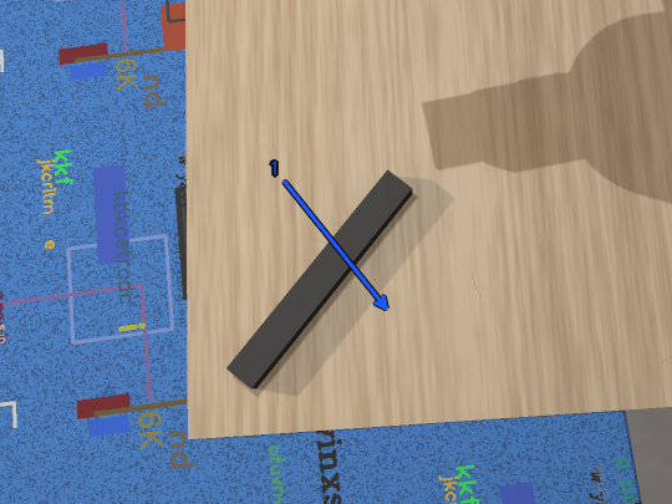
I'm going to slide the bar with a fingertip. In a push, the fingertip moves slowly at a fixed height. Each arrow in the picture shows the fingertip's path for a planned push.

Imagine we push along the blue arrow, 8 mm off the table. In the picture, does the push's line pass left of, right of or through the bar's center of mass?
Right of it

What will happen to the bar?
It slides, and turns clockwise by about 45° (seen from above).
